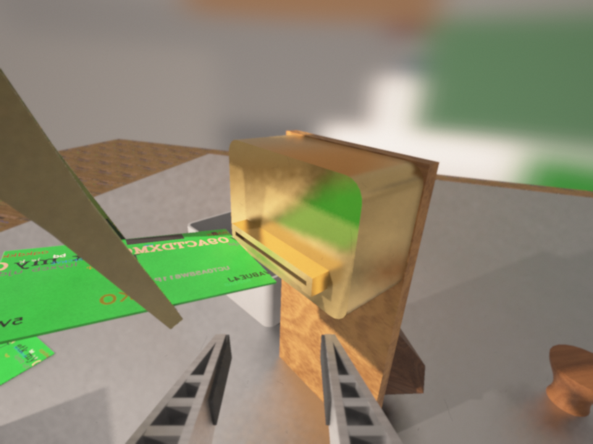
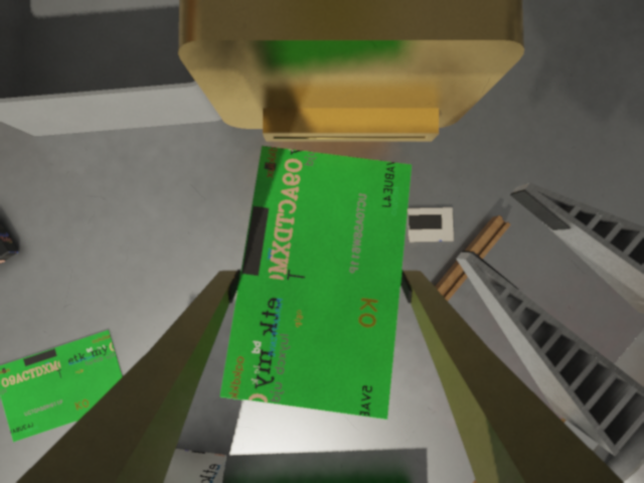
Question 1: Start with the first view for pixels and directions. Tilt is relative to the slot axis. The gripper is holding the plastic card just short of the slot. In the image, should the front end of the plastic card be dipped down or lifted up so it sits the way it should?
up
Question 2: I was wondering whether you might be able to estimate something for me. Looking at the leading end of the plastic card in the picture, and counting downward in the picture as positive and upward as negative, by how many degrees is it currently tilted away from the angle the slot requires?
+9.6°
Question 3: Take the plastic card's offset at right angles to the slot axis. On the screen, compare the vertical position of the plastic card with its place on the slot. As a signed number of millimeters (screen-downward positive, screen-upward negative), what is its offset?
-4 mm
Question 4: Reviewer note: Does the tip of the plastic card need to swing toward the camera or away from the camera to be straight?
The tip needs to swing 2.4° away from the camera.
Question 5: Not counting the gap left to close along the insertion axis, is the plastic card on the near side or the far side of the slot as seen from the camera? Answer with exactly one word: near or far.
far
